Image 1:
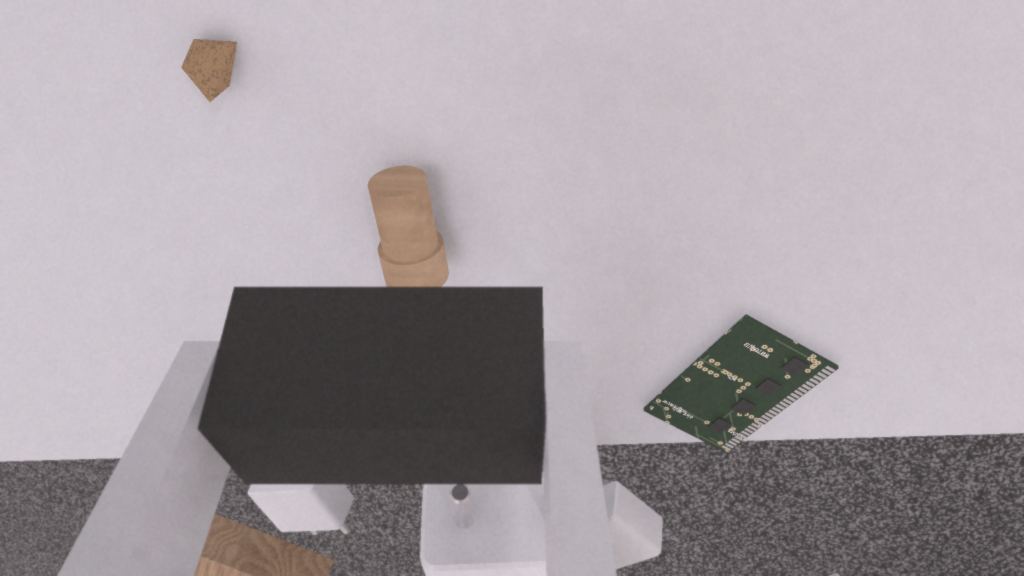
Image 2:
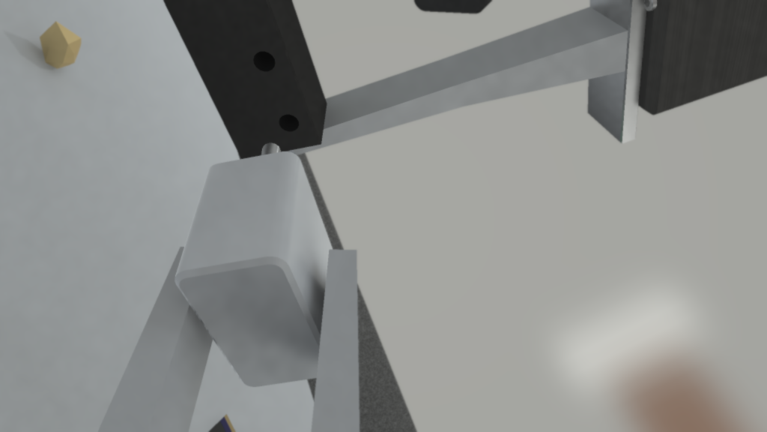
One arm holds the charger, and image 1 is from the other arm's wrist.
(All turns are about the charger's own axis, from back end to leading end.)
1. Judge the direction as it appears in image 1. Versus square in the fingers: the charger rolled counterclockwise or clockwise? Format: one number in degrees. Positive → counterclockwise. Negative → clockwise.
-12.5
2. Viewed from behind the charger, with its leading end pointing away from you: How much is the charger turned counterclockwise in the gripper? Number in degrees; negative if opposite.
12.5
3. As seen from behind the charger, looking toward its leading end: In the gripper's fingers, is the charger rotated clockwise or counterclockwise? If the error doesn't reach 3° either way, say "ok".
counterclockwise
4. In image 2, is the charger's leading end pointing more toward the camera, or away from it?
away
